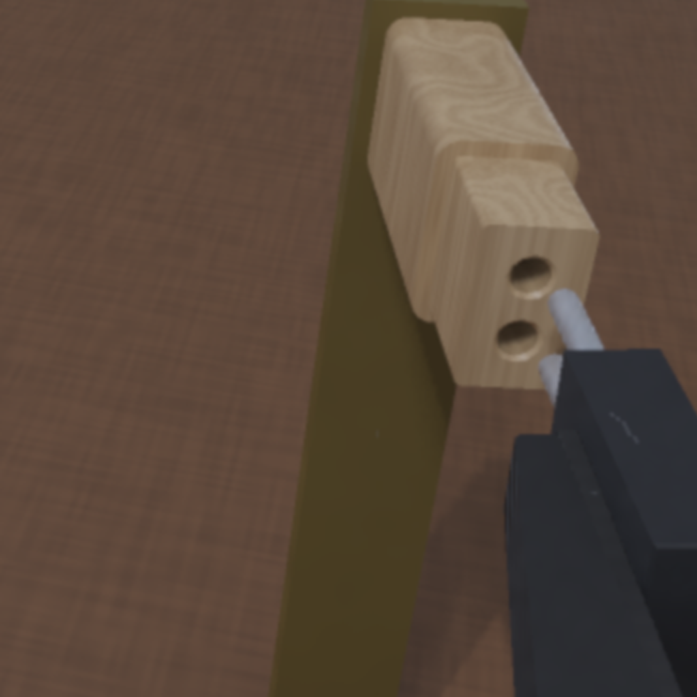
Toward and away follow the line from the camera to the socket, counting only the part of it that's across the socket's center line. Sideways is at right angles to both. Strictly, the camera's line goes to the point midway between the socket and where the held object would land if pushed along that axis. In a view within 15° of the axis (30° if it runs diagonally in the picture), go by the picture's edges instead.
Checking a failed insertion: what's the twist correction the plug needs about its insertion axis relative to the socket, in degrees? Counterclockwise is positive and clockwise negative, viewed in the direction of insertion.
-4°
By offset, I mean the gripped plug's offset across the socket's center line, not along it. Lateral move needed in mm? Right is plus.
-2 mm
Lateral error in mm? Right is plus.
2 mm
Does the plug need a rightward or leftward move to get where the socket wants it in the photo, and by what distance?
Leftward, 2 mm
